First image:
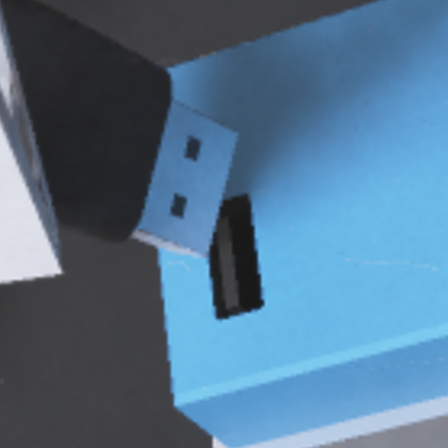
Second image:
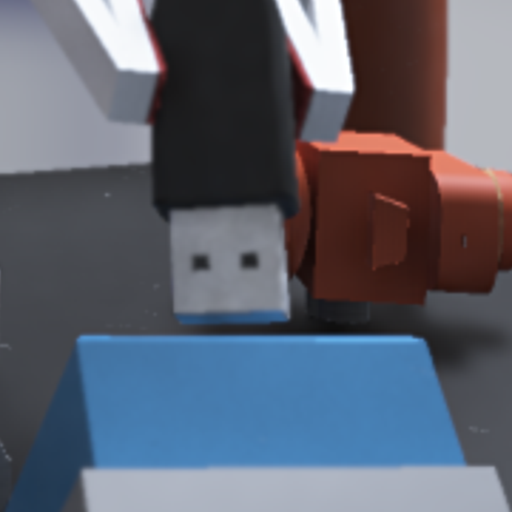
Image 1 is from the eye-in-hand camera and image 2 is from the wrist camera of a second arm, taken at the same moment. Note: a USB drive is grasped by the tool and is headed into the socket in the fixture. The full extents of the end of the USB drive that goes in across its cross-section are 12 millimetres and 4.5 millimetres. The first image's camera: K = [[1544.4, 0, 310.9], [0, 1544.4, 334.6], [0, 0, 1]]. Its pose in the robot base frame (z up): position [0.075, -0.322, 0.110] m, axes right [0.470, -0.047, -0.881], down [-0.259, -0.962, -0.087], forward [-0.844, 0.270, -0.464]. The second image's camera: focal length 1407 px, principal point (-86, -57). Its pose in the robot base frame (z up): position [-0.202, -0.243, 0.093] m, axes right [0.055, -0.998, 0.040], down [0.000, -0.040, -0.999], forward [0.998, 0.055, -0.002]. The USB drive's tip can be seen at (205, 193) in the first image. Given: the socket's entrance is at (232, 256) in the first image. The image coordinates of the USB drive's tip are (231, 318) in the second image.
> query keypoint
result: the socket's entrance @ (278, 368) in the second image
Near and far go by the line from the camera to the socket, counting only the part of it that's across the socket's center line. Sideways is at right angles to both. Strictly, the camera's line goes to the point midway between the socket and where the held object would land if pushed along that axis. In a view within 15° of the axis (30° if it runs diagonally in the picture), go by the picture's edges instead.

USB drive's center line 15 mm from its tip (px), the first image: (97, 144)
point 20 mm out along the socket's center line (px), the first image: (143, 159)
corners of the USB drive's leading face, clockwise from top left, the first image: (203, 129), (240, 132), (208, 258), (172, 252)
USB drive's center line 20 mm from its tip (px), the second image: (222, 145)
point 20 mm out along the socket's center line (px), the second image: (238, 207)
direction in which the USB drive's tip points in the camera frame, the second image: [-0.06, 0.88, -0.47]
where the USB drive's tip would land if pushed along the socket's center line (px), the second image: (242, 368)
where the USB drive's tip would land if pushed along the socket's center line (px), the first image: (229, 219)
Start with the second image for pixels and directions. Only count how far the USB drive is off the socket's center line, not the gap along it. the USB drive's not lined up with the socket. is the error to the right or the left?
to the left
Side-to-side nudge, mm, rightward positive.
3.7 mm
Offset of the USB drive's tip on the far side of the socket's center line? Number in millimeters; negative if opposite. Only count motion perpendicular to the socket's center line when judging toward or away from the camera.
-1.4
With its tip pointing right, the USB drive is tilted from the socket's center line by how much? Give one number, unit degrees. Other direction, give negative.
-10
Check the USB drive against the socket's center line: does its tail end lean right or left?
right
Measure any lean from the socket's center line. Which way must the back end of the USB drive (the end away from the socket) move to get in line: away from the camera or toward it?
Away from the camera
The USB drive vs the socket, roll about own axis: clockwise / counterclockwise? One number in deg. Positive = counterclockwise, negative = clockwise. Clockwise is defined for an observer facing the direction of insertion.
-28
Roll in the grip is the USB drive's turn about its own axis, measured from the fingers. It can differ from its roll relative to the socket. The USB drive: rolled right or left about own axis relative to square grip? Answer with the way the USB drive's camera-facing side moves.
left
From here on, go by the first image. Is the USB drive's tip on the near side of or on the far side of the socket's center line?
far side
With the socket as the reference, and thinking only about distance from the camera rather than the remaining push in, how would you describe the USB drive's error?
Further from the camera than the target
